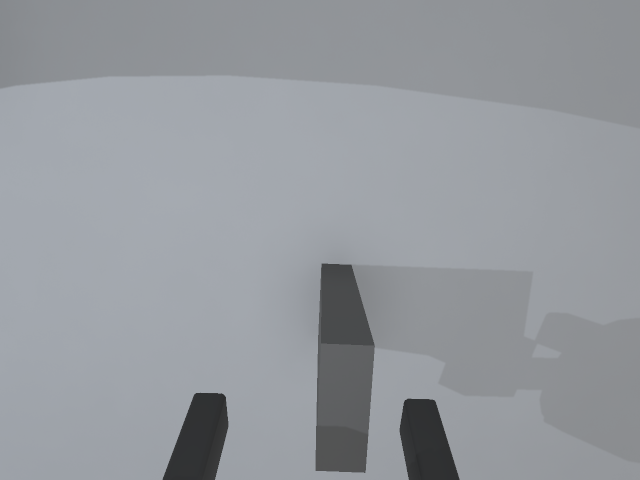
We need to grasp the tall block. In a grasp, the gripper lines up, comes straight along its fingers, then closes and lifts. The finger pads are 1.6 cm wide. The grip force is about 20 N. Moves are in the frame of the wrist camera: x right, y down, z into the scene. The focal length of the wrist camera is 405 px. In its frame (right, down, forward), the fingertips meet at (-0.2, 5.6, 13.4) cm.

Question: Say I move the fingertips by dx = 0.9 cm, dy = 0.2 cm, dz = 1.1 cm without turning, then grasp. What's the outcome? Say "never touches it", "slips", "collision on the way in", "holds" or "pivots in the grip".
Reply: holds

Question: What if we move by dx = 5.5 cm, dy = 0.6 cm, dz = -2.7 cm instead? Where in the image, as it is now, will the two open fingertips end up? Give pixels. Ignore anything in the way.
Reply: (414, 473) and (629, 479)

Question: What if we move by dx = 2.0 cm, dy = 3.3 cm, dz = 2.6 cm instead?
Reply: (292, 463) and (437, 467)

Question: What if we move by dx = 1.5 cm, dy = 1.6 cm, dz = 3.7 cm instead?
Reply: (283, 410) and (418, 413)

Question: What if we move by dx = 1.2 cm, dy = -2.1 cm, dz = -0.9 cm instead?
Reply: (261, 350) and (446, 355)

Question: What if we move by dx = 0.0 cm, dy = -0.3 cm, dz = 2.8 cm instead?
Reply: (244, 370) and (386, 374)

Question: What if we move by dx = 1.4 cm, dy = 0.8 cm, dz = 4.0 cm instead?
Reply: (282, 387) and (414, 391)
